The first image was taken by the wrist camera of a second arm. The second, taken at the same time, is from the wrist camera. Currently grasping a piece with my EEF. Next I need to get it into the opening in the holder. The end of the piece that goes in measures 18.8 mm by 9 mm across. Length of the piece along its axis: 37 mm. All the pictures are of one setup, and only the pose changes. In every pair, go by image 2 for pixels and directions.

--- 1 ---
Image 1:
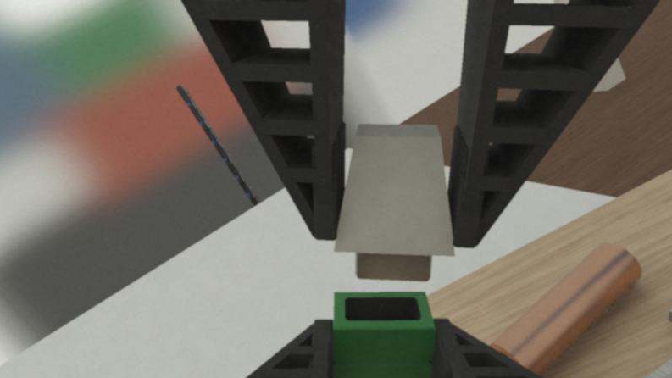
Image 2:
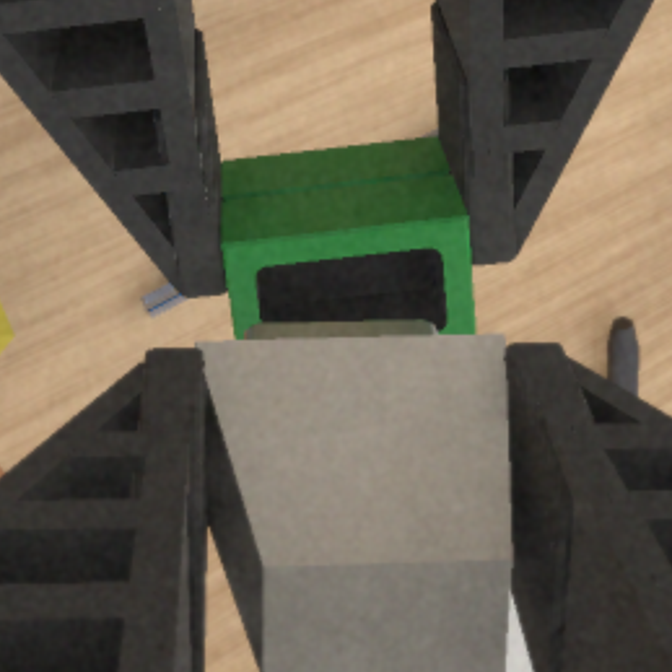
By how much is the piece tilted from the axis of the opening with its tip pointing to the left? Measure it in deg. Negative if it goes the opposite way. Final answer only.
1
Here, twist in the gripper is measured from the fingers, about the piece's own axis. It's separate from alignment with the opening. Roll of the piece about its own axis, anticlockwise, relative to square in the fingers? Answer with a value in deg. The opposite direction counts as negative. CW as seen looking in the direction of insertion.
0
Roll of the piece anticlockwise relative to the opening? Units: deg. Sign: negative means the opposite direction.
-6

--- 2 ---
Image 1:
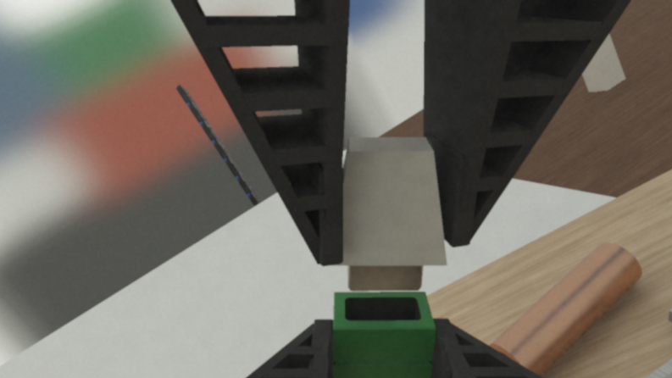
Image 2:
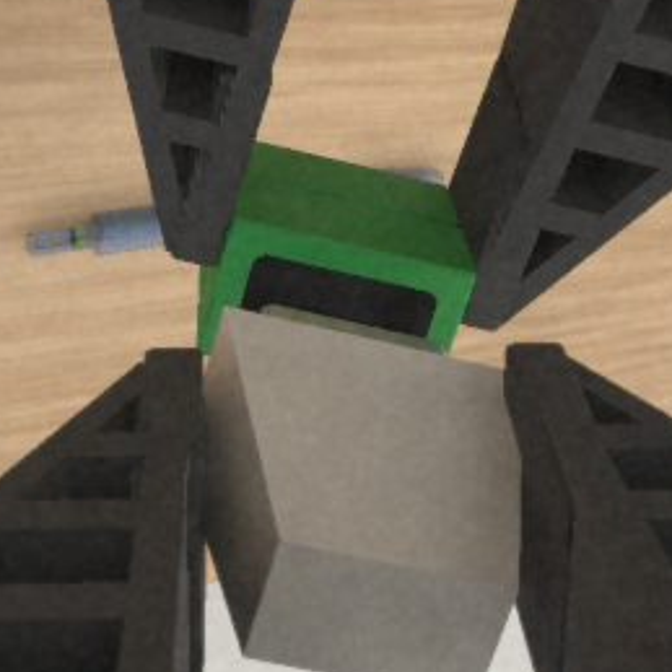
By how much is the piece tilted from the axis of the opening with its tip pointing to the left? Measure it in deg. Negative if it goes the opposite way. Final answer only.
0
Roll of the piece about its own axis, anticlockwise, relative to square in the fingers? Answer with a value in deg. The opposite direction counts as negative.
-15
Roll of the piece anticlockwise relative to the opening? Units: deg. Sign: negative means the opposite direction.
0
